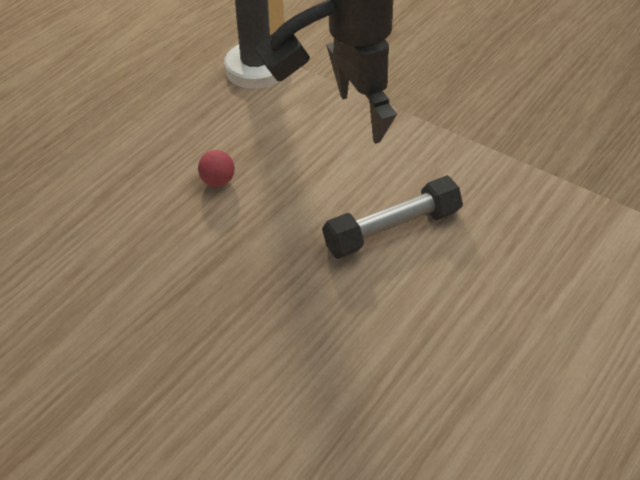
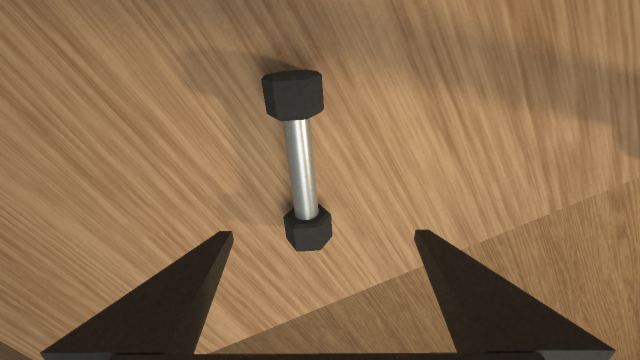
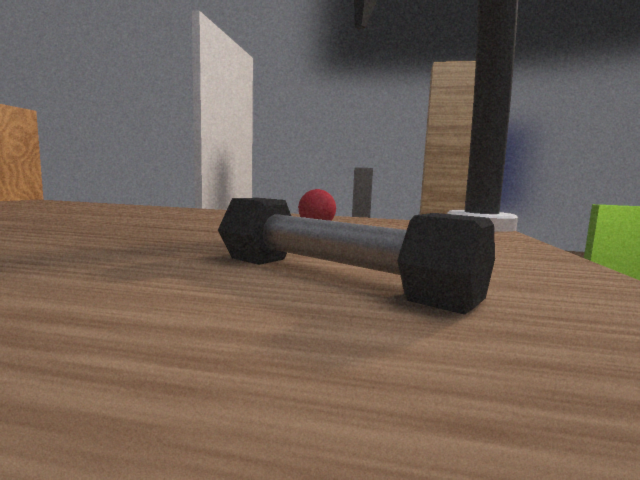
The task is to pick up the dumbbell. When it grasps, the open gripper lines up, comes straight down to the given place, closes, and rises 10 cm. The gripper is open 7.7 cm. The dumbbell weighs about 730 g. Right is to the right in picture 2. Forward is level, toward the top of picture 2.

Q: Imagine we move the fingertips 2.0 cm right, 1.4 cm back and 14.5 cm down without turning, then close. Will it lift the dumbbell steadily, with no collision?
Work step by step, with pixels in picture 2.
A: Open fingertips: (301, 146) and (387, 145)
Their height above the table: 2.0 cm
Way in: a finger hits the dumbbell at (298, 149).
Answer: No

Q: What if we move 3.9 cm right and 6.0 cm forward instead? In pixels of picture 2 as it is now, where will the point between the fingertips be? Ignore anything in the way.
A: (445, 88)

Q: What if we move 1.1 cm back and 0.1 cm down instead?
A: (323, 253)

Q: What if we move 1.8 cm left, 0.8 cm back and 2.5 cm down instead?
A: (287, 216)

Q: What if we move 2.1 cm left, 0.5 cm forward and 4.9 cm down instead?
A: (286, 173)
